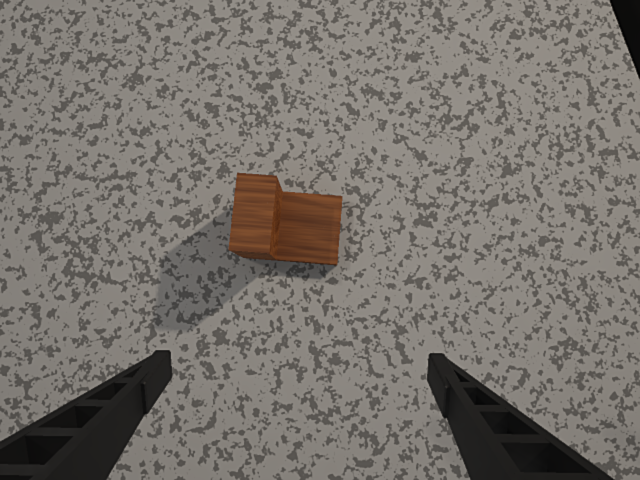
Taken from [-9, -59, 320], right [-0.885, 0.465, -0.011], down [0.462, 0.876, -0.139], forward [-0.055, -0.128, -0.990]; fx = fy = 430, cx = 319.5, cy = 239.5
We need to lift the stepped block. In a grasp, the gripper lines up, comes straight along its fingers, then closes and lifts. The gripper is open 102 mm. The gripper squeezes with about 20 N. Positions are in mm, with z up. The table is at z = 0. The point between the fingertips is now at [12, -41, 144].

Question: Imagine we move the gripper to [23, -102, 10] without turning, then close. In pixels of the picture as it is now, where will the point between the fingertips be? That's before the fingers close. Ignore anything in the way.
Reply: [258, 266]

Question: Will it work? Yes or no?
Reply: No

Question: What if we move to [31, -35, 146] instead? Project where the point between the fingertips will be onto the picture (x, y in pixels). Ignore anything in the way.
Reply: [261, 403]

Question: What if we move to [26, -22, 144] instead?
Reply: [289, 425]
